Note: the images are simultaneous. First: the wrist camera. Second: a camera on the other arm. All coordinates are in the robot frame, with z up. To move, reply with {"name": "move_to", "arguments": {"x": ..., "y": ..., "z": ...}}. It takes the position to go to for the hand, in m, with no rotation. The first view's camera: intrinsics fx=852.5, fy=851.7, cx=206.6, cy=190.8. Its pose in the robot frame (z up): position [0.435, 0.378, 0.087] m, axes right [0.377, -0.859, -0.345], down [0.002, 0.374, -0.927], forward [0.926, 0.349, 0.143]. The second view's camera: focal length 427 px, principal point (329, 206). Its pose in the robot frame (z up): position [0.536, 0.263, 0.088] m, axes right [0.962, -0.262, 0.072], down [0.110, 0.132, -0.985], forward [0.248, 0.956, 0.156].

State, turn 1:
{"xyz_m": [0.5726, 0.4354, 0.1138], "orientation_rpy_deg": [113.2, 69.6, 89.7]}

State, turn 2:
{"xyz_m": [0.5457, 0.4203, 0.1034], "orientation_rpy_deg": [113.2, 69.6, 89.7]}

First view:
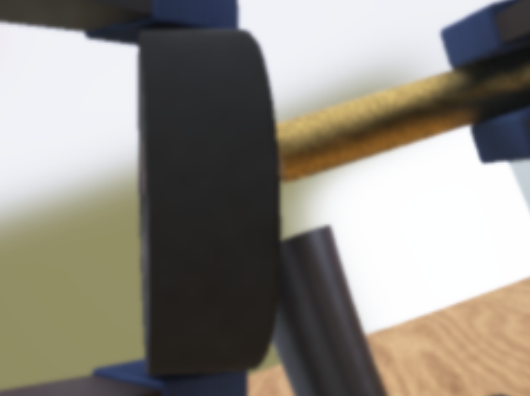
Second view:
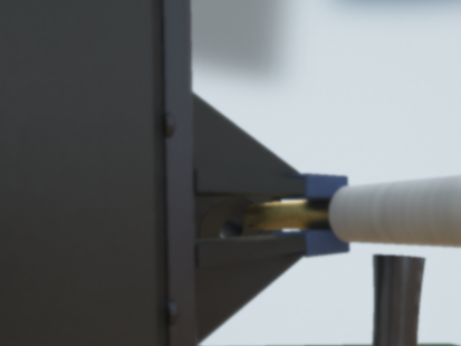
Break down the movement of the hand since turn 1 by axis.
[-0.0269, -0.0151, -0.0104]
